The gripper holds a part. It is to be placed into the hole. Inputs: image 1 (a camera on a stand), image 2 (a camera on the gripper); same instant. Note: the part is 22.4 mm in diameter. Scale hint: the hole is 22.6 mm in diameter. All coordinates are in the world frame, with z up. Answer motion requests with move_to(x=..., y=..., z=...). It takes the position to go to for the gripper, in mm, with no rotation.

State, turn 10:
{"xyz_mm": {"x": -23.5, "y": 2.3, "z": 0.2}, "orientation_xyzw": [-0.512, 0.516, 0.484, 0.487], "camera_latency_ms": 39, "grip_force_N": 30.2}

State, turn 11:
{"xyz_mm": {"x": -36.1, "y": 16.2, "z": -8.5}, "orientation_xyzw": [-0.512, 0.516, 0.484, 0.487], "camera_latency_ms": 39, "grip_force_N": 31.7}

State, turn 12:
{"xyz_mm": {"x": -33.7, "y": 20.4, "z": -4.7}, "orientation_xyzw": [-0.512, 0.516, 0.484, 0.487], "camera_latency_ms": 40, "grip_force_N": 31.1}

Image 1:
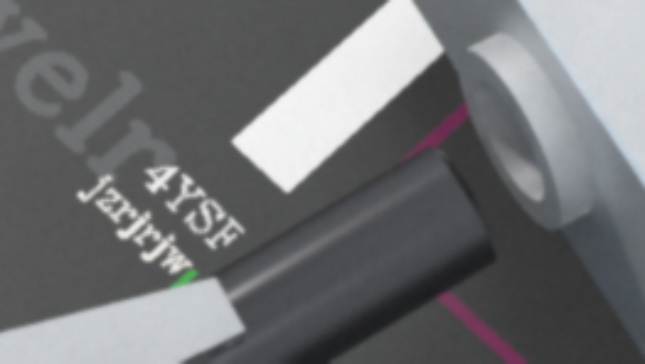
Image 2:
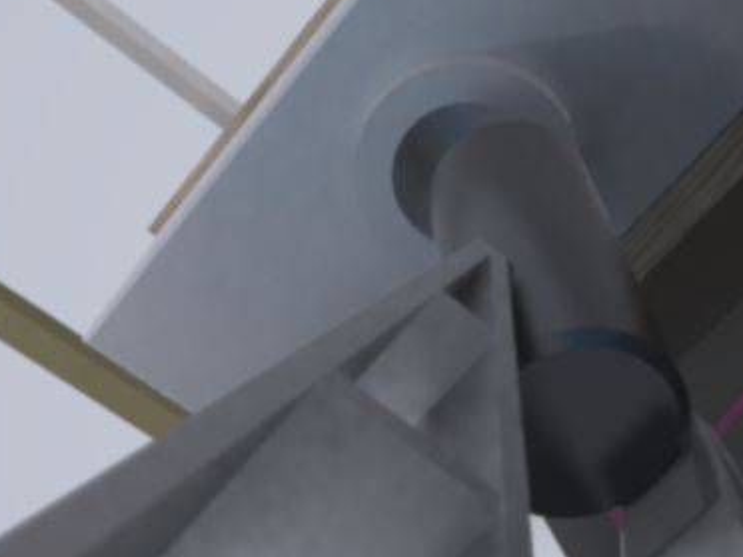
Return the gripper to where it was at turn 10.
move_to(x=-23.5, y=2.3, z=0.2)
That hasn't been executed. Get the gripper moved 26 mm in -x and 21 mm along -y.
move_to(x=-59.7, y=-0.6, z=-4.7)
